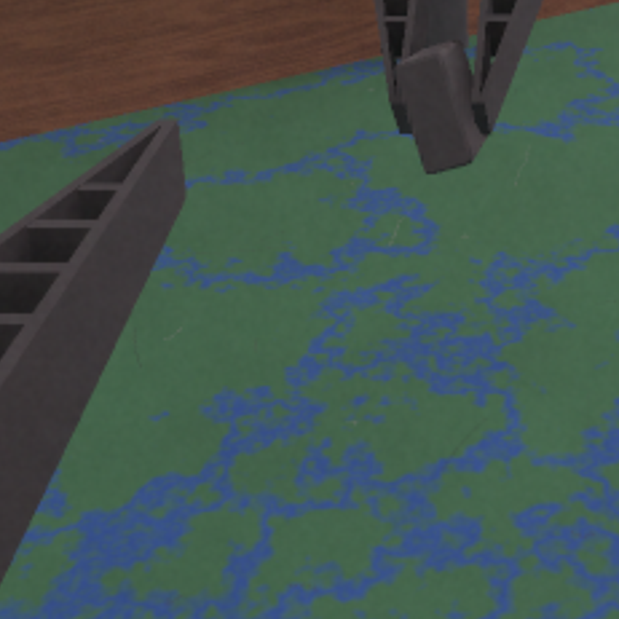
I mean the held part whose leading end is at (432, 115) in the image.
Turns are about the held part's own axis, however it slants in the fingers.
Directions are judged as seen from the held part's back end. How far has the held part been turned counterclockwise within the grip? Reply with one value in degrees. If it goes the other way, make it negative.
-16

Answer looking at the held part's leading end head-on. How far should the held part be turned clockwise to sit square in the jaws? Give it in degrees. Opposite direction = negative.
16

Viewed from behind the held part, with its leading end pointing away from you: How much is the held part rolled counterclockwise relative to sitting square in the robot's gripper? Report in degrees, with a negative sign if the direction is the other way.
-16

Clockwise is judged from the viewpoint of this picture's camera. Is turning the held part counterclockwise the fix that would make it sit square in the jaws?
No
